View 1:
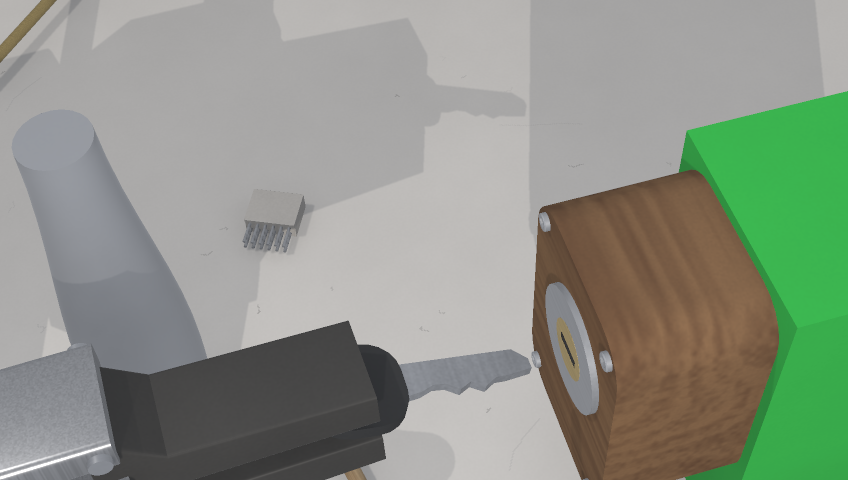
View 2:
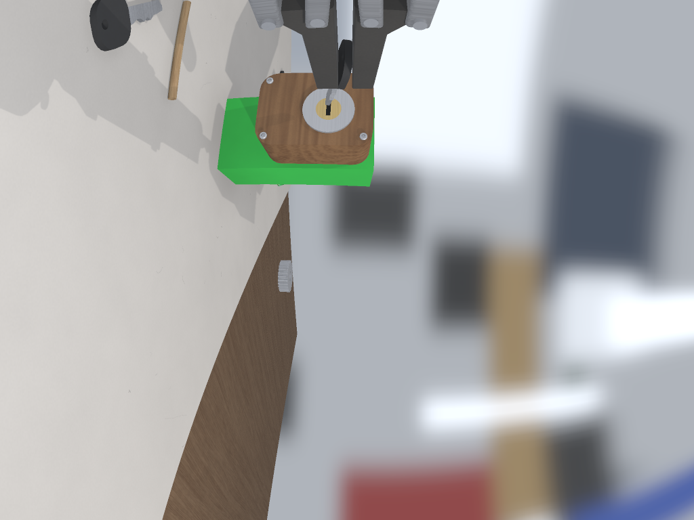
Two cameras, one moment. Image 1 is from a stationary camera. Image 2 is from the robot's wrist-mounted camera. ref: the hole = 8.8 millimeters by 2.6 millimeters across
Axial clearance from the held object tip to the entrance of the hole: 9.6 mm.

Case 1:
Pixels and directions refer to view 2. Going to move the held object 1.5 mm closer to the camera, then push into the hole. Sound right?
Not yet. That move goes the wrong way. Tilt the held object's tail end 13° left, pivoting on its leading end. Shift the held object 1.5 mm farther from the camera. Then slide it straight in.
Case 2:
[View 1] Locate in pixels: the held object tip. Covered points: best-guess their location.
[528, 366]
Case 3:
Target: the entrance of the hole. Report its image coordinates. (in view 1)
[567, 349]
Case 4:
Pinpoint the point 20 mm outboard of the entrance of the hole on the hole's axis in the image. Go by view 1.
[480, 372]
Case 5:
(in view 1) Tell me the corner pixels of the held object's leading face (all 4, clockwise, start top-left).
[527, 358], [531, 367], [529, 373], [525, 364]
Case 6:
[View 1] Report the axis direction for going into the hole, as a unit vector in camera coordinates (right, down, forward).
[0.96, -0.24, 0.13]
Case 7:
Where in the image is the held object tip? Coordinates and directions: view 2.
[327, 103]
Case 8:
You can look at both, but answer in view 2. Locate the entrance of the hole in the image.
[328, 108]
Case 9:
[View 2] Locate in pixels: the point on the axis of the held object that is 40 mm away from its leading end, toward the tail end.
[343, 63]
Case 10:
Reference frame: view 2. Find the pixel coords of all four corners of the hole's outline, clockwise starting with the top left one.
[326, 101], [331, 101], [330, 115], [325, 115]
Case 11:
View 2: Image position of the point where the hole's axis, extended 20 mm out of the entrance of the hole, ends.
[326, 91]
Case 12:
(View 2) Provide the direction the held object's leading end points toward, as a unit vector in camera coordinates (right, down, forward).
[-0.23, 0.04, 0.97]
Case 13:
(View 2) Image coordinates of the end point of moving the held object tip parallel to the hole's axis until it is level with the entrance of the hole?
[328, 110]
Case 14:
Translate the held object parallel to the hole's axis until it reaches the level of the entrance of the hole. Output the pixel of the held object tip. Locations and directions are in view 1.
[570, 354]
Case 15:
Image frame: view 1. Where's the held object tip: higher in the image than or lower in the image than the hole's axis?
Lower
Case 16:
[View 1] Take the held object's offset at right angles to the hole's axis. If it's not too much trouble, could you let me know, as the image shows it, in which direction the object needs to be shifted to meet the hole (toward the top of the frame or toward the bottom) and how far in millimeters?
Toward the top of the frame, 1.3 mm
